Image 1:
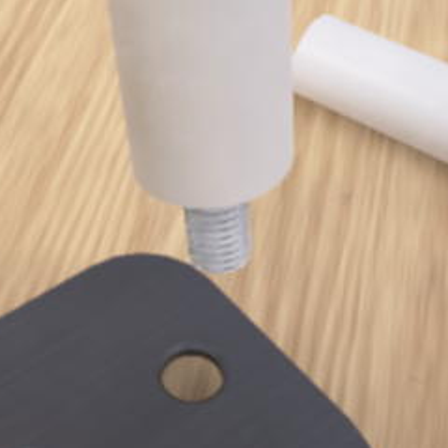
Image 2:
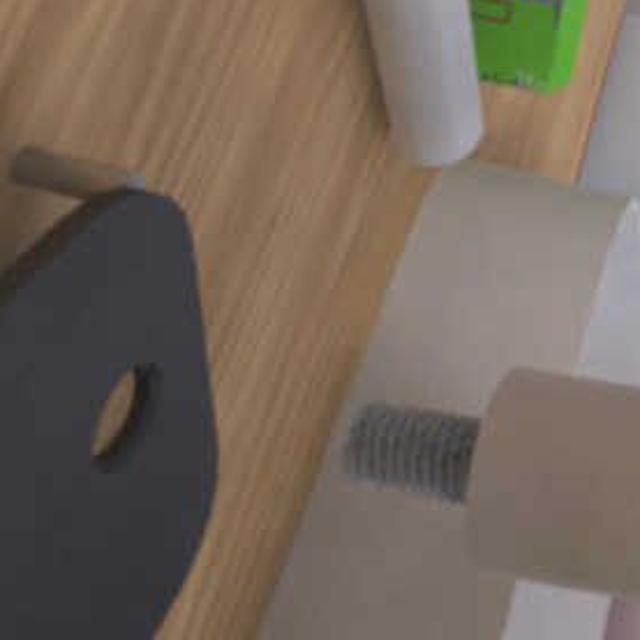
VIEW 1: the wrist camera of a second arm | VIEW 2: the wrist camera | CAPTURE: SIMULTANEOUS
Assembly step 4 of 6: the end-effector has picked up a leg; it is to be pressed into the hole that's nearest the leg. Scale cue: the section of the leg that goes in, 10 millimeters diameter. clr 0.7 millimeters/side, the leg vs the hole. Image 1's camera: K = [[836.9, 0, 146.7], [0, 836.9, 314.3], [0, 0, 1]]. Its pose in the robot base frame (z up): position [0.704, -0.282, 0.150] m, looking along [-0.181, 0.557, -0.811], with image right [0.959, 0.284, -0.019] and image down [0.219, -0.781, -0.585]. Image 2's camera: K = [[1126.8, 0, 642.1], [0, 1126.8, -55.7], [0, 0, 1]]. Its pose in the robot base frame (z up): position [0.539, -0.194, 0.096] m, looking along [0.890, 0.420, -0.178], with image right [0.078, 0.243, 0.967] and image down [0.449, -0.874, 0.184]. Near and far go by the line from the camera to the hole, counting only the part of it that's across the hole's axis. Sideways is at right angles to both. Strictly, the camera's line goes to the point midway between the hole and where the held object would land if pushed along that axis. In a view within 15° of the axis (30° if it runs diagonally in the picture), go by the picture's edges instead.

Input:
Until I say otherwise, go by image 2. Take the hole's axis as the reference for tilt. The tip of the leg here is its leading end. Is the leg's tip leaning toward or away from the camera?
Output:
It's leaning away from the camera.

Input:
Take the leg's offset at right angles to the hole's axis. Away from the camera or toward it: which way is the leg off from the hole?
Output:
away

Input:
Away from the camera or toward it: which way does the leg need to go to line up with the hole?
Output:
toward

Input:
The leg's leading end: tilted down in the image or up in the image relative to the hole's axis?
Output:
Down

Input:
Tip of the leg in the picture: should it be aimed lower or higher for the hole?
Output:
higher

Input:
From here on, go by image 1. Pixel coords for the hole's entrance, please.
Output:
(192, 371)

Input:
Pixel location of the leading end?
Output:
(219, 254)

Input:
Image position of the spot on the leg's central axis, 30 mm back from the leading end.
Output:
(205, 88)

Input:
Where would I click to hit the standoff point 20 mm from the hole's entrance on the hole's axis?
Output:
(195, 307)

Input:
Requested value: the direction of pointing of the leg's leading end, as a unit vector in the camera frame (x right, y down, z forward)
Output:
[0.13, 0.67, 0.73]

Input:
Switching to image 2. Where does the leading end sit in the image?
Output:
(361, 441)

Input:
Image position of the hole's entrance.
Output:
(128, 417)

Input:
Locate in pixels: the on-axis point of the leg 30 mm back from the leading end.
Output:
(590, 481)

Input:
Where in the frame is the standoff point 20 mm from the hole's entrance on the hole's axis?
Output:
(273, 459)

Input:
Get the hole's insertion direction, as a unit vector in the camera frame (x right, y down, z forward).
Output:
[-0.97, -0.18, 0.18]

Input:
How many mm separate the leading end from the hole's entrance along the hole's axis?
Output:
29 mm

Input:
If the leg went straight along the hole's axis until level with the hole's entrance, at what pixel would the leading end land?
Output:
(153, 382)

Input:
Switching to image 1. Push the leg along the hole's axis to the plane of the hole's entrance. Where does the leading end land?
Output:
(211, 355)

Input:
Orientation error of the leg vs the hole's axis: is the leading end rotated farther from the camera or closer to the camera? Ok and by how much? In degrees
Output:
Closer, 6 degrees

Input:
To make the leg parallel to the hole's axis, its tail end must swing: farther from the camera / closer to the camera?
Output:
Closer
